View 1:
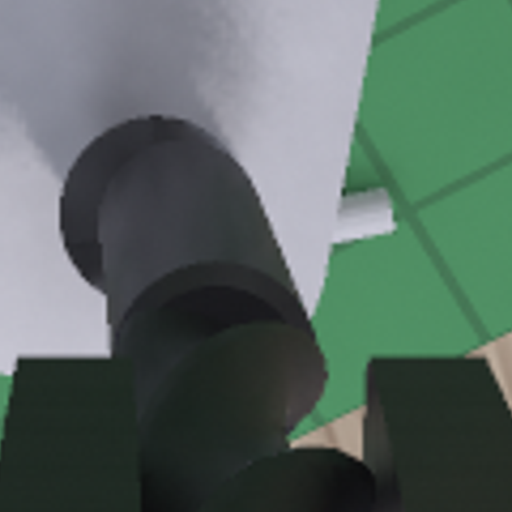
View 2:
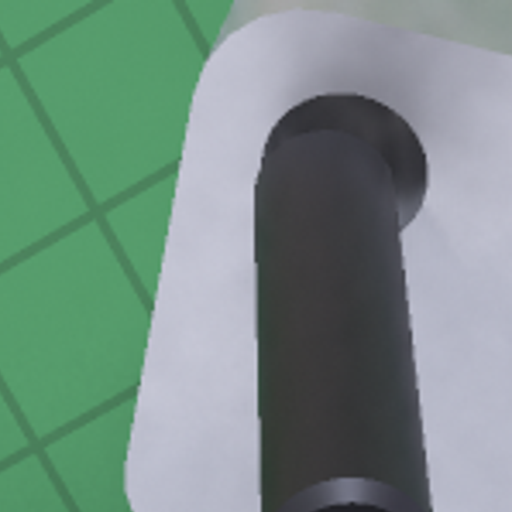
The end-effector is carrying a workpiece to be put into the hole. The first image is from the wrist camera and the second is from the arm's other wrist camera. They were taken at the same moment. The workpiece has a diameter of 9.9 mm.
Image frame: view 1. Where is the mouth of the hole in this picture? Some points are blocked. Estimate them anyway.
(154,212)
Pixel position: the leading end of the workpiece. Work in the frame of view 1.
(180,218)
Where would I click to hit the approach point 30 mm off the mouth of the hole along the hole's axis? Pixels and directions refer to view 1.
(270,294)
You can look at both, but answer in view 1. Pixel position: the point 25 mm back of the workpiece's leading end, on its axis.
(196,287)
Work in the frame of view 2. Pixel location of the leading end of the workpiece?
(324,189)
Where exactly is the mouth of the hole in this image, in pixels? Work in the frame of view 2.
(344,172)
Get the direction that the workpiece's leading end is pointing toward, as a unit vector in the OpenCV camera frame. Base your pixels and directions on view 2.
[0.00, -0.63, 0.78]
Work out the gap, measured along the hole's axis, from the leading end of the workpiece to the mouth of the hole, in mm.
3 mm
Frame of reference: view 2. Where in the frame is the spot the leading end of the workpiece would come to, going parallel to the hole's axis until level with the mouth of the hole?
(330,172)
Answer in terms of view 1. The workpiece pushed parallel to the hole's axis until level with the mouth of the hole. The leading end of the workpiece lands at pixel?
(170,211)
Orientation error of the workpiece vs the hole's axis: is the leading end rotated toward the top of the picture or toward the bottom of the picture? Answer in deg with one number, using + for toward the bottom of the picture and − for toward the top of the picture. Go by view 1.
0
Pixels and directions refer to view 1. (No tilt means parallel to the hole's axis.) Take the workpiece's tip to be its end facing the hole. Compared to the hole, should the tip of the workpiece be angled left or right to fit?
Left.
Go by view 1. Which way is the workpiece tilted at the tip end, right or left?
Right
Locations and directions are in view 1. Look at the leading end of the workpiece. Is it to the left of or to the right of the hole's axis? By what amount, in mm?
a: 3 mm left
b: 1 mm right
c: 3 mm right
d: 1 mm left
b
